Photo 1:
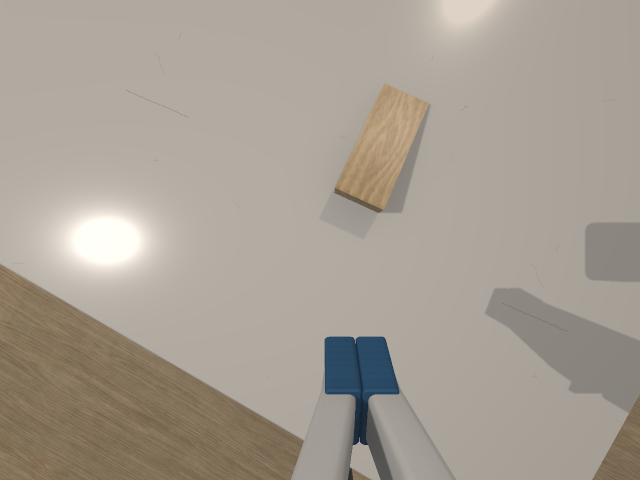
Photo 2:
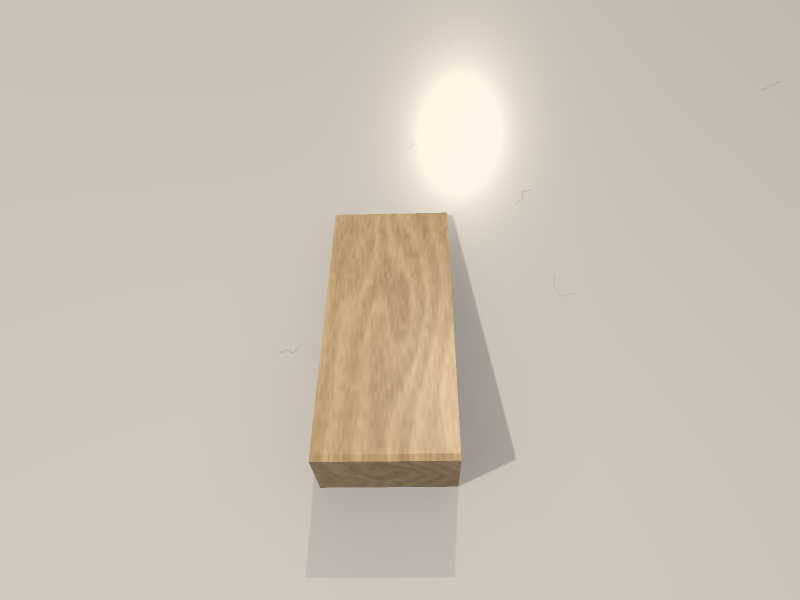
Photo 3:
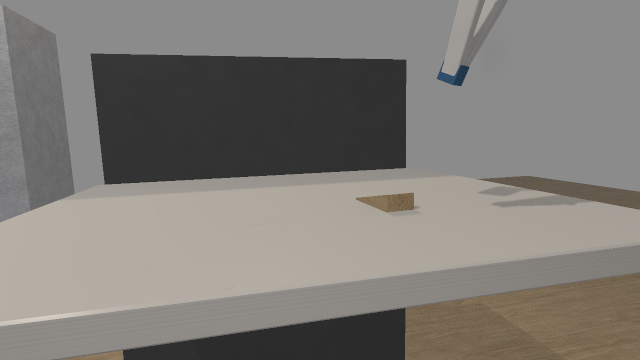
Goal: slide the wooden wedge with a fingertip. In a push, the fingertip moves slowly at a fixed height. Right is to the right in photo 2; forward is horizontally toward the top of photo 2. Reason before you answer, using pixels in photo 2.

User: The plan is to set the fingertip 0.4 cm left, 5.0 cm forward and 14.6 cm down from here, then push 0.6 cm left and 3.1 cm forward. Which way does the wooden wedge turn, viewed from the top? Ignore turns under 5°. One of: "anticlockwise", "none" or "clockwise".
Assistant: Center of mass: [389, 361]
Path: [430, 565] to [406, 450]
The line of the push goes through the center of mass.
That leaves almost no lever to turn it.
Answer: none
